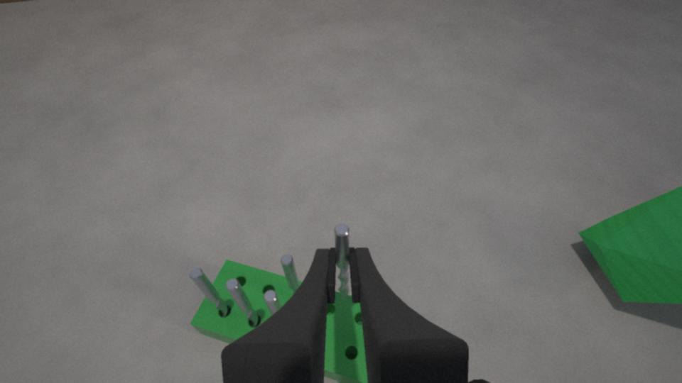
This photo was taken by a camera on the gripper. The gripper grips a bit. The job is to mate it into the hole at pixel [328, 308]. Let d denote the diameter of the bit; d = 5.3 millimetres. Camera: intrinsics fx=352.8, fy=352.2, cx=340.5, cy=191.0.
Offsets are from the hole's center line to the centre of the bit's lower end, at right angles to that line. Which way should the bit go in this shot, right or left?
It should go left.
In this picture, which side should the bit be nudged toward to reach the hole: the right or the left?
It should be nudged toward the left.
